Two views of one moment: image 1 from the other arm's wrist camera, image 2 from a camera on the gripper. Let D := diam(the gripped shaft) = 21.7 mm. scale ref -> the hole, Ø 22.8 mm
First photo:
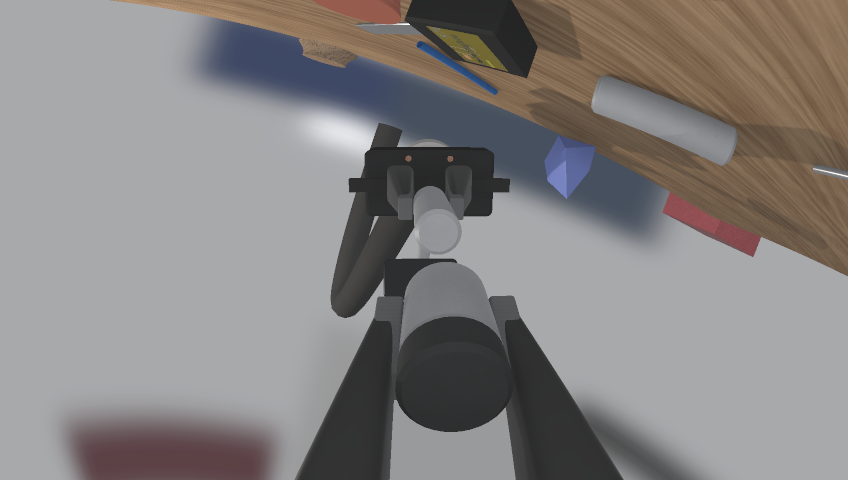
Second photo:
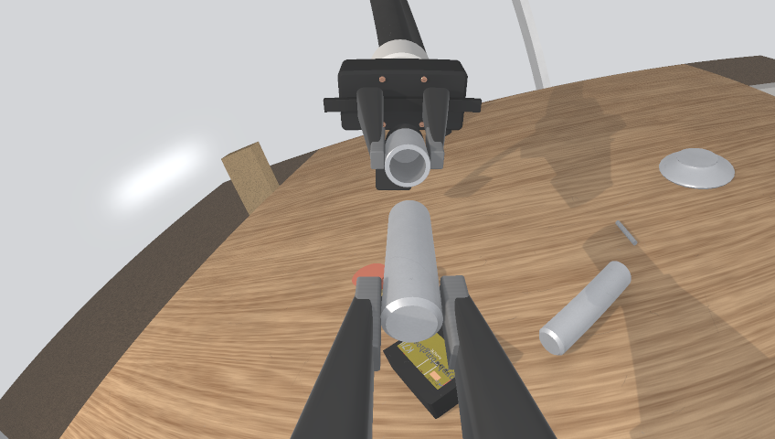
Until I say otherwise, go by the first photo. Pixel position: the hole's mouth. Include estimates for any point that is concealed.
(445, 299)
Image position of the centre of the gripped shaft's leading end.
(438, 233)
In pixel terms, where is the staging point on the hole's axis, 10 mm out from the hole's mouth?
(444, 287)
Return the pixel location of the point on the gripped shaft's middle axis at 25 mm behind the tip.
(435, 220)
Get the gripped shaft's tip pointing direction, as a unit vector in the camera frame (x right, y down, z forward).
[0.03, 0.27, -0.96]
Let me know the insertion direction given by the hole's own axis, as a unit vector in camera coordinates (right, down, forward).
[0.00, 0.30, -0.95]
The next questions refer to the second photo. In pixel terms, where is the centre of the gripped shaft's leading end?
(409, 217)
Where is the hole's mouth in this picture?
(407, 166)
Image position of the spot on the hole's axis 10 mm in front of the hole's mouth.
(408, 172)
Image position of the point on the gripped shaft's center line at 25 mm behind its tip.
(410, 242)
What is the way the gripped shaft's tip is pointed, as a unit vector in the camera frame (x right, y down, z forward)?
[0.04, -0.46, 0.89]
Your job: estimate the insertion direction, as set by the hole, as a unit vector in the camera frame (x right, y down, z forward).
[0.00, -0.50, 0.87]
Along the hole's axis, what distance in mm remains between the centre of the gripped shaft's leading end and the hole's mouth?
45.9 mm
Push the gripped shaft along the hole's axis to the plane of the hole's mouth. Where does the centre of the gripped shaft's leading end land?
(405, 181)
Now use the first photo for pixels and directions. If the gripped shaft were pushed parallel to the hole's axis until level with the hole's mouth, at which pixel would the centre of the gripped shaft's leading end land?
(442, 271)
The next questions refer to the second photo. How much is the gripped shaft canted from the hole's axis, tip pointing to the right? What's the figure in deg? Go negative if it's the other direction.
1.8
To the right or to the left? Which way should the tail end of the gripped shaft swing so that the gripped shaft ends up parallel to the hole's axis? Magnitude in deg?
1.8° right
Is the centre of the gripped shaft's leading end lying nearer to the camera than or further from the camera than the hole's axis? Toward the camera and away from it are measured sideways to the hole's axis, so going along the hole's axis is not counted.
further
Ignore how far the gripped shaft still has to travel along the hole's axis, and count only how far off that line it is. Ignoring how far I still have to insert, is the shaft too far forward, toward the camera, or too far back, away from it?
It's too far back.
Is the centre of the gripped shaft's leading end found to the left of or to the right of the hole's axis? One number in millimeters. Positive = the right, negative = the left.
-2.3
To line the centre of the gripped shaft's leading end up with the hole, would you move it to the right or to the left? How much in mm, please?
2.3 mm right
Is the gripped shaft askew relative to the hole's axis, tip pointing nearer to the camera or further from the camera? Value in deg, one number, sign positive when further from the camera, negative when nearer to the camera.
2.4
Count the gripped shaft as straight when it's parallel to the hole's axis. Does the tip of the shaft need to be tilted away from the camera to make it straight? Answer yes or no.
no
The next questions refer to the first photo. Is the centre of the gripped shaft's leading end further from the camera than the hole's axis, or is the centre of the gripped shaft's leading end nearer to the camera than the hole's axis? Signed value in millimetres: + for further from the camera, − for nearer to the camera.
-10.7
